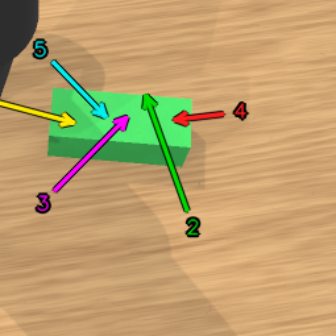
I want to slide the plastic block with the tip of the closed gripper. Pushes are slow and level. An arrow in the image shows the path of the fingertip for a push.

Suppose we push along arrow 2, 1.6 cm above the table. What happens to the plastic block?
It slides, and turns counterclockwise by about 50° (seen from above).

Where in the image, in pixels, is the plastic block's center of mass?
[118, 127]

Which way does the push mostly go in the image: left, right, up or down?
up

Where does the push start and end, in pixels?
From [187, 210] to [146, 96]
